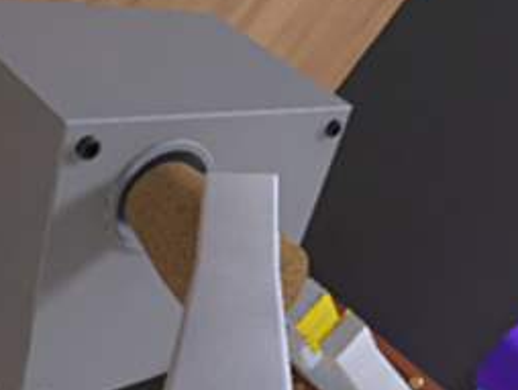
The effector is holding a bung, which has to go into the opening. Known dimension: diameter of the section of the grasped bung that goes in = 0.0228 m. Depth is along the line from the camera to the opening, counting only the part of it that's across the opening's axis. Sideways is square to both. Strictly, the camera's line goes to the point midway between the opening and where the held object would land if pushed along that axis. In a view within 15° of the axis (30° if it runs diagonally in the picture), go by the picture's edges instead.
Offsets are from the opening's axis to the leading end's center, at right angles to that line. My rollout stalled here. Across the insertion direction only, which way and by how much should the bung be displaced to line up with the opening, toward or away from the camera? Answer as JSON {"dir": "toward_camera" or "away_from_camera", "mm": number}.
{"dir": "away_from_camera", "mm": 4.3}
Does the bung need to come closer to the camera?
No.
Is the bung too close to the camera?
Yes.
